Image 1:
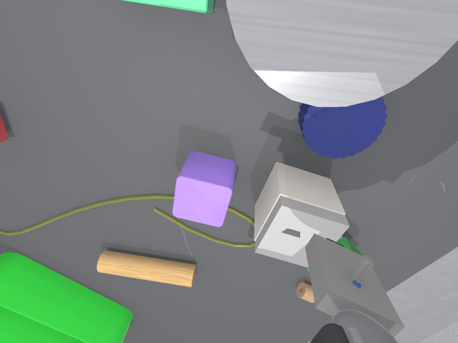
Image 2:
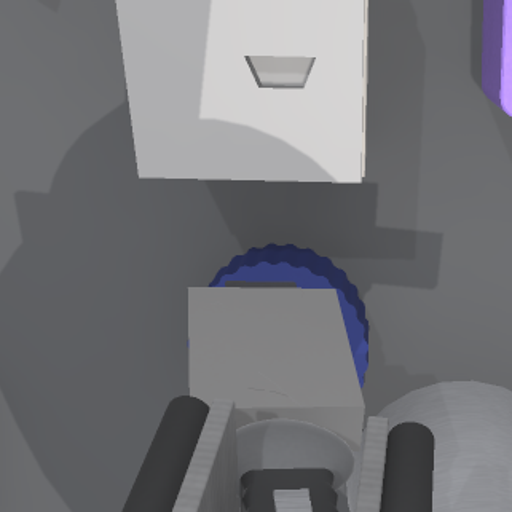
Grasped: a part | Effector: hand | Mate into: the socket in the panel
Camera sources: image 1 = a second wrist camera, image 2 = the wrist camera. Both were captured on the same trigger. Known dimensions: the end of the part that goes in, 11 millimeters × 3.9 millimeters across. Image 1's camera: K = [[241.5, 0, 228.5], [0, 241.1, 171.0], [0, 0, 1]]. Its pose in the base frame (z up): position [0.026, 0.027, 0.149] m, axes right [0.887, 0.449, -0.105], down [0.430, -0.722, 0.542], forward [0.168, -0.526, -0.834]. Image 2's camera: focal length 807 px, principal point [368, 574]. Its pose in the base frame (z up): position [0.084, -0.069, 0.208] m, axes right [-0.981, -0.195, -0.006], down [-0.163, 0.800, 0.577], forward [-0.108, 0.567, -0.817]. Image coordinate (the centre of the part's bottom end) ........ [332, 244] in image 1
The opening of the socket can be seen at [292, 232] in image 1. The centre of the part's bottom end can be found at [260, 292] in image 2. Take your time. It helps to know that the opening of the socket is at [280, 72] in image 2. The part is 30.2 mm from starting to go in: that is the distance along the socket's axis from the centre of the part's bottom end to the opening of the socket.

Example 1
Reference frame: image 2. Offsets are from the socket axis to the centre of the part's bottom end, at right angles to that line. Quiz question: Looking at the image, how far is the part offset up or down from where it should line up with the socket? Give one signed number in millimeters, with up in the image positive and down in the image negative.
-27.9 mm
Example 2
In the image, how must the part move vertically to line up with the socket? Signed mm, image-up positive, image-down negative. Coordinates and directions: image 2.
+27.9 mm
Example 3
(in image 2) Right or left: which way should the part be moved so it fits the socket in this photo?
right
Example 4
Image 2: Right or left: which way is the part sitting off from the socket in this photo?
left
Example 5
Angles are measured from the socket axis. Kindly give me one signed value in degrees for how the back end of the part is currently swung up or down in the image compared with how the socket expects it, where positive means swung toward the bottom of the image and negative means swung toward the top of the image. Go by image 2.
+13°
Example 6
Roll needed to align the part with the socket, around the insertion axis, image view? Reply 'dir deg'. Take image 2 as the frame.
ccw 4
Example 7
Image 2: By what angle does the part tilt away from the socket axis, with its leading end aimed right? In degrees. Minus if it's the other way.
-9
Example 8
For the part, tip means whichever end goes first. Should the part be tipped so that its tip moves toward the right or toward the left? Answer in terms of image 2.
Its tip should move toward the right.
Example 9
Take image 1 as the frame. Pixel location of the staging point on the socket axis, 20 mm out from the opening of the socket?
[296, 261]
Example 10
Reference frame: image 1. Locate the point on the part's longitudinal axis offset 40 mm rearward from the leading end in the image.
[364, 333]
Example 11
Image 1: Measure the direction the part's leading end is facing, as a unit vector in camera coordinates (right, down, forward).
[0.19, -0.29, 0.94]
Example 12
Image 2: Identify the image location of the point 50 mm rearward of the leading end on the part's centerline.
[288, 509]
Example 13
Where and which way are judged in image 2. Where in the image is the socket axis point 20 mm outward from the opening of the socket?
[267, 81]
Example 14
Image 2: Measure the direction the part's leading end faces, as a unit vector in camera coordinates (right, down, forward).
[-0.15, -0.74, 0.65]
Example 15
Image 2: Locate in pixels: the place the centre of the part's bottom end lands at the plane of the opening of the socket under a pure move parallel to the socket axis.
[278, 245]
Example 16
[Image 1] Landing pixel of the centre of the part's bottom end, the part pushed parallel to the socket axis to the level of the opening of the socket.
[318, 198]
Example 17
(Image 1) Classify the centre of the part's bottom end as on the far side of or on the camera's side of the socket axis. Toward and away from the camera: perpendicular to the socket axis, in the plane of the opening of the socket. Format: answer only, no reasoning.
Camera's side
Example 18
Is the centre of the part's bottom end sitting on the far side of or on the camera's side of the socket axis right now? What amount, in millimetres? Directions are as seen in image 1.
Camera's side, 22.0 mm
